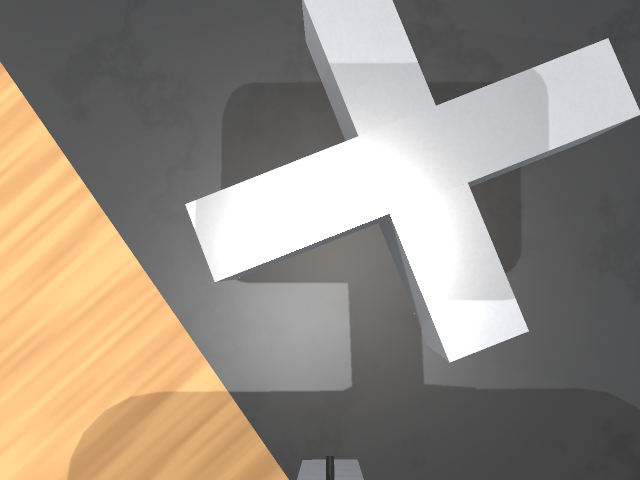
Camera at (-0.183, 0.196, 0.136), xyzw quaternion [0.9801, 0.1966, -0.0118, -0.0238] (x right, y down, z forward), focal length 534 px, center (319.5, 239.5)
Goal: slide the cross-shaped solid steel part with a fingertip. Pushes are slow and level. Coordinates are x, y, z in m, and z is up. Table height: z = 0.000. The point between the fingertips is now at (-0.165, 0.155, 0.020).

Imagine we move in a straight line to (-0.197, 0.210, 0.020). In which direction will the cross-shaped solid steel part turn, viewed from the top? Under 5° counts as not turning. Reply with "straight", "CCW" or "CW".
CW

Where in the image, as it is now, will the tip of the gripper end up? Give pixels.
(290, 183)

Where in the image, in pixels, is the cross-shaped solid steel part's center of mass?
(404, 169)

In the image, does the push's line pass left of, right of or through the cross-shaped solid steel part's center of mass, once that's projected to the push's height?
Left of it
